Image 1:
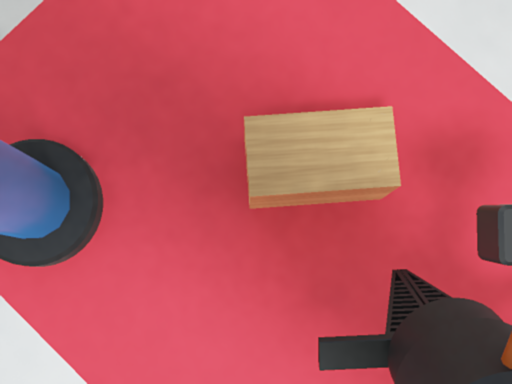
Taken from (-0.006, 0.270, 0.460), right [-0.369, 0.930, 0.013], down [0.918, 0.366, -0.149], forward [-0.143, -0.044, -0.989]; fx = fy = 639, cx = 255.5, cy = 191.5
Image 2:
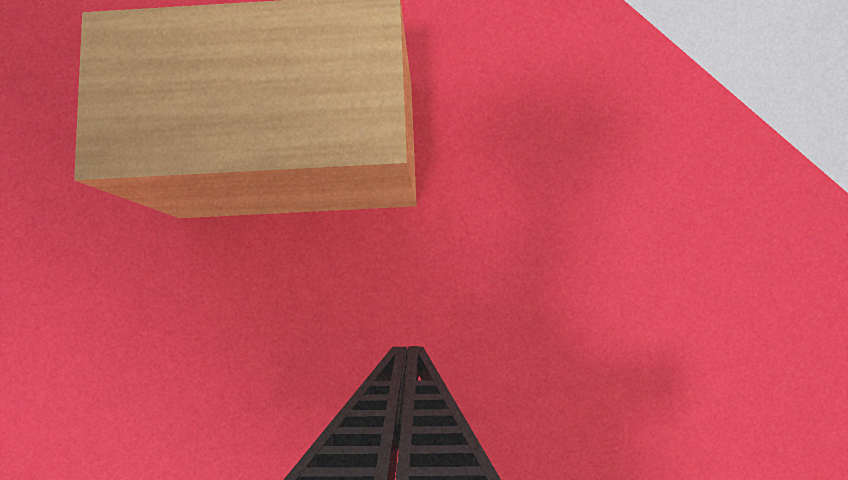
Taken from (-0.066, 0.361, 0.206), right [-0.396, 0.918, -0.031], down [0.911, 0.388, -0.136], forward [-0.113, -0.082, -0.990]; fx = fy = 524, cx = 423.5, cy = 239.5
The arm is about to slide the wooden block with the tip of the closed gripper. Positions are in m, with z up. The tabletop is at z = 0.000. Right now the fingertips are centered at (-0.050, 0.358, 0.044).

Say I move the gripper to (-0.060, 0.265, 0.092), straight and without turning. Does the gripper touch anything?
No

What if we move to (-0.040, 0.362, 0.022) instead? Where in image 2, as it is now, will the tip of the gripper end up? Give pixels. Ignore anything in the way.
(410, 384)

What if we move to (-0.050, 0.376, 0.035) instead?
(463, 378)

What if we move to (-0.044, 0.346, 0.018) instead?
(375, 355)
